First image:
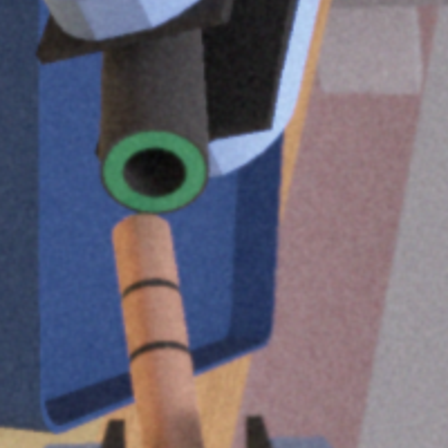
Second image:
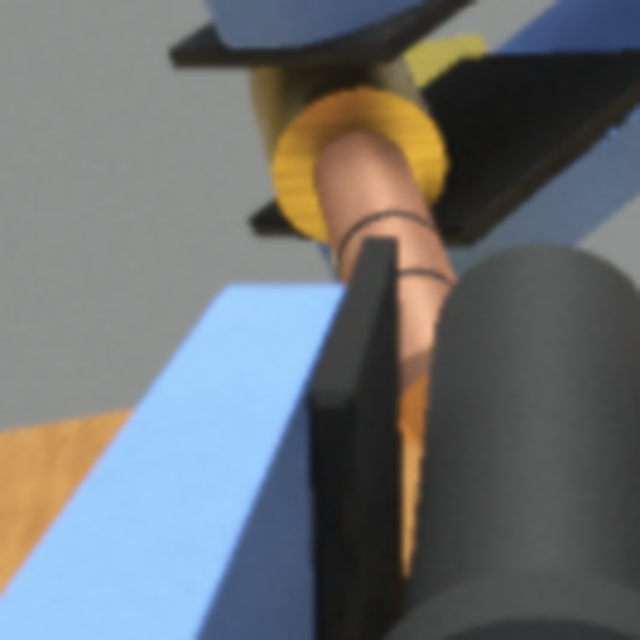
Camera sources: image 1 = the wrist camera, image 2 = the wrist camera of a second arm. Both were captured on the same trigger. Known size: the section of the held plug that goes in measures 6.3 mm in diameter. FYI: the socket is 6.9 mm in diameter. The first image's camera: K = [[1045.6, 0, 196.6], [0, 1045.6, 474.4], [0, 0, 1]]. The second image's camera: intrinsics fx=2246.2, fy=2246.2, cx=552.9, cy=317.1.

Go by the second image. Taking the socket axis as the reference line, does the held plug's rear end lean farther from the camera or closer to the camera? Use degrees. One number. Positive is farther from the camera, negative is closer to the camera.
-1

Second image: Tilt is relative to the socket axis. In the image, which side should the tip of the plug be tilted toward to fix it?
Left

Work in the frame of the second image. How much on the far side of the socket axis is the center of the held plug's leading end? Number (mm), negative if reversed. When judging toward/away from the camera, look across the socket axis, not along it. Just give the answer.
4.5

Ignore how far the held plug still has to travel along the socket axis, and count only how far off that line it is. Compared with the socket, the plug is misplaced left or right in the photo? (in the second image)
Left

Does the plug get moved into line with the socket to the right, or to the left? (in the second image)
right
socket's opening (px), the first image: (154, 172)
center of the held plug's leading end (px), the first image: (140, 225)
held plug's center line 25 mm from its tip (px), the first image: (170, 428)
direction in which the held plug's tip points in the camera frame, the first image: [-0.14, -0.92, 0.36]
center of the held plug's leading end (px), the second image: (441, 406)
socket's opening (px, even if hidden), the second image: (544, 344)
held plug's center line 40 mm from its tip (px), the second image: (337, 108)
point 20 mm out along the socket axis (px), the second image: (545, 187)
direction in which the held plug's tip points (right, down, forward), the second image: [0.22, 0.48, -0.85]
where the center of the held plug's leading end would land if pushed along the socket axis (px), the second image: (440, 413)
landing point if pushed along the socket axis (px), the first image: (140, 220)
